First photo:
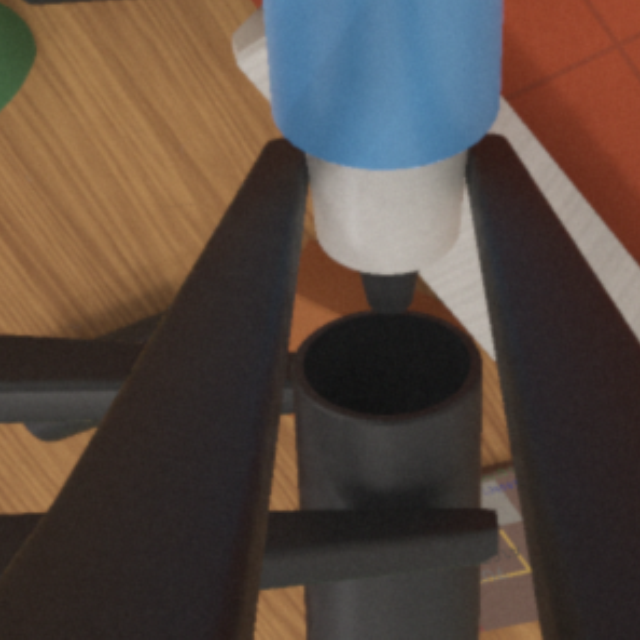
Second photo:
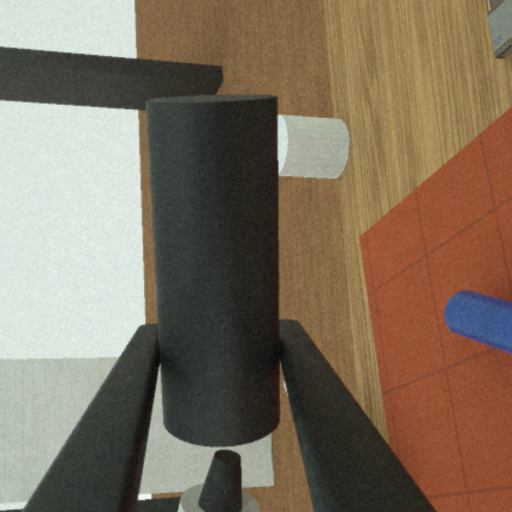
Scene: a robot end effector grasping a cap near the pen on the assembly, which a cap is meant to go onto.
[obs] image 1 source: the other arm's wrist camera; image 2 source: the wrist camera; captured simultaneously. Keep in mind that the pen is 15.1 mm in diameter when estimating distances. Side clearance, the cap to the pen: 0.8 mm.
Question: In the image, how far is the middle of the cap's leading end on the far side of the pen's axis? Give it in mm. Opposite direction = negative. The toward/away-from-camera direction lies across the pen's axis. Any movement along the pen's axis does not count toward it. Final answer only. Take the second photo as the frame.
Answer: -1
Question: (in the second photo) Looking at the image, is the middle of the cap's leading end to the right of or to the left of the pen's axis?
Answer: left
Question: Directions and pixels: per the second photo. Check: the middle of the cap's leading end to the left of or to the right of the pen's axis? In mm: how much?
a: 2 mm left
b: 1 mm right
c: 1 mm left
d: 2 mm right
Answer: a
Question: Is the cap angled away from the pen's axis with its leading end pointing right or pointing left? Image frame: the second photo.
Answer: right
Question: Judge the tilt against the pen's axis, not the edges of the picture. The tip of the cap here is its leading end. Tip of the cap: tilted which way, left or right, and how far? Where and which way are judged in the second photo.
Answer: 9° to the right
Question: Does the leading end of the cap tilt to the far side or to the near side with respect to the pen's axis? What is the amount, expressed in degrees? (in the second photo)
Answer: 1° to the far side
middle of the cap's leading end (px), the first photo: (386, 361)
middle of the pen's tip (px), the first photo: (389, 298)
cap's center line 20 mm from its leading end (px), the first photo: (390, 519)
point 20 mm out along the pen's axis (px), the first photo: (392, 439)
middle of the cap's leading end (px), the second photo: (221, 419)
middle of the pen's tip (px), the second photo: (227, 456)
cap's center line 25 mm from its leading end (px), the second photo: (216, 271)
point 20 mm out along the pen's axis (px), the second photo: (244, 343)
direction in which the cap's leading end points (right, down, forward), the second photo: [0.03, 0.96, 0.29]
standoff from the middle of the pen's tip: 7 mm
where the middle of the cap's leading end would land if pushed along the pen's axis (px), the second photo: (216, 456)
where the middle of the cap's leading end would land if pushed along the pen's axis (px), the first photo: (385, 311)
